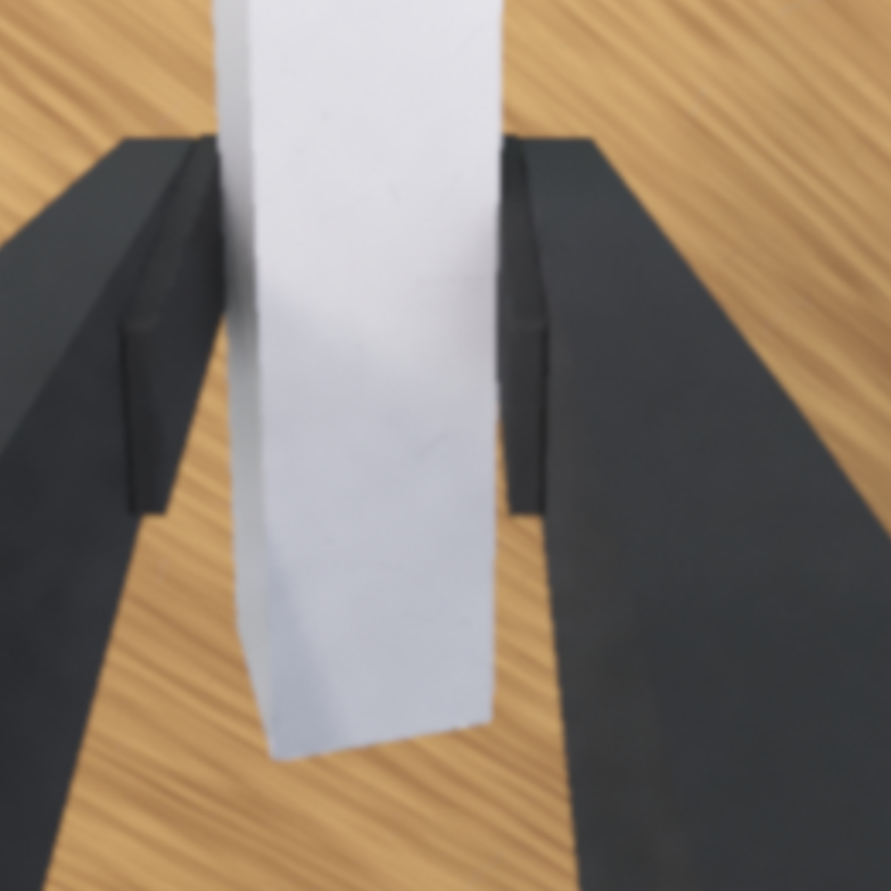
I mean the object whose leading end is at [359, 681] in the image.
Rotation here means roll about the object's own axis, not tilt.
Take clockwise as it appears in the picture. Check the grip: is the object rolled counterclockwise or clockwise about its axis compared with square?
Counterclockwise
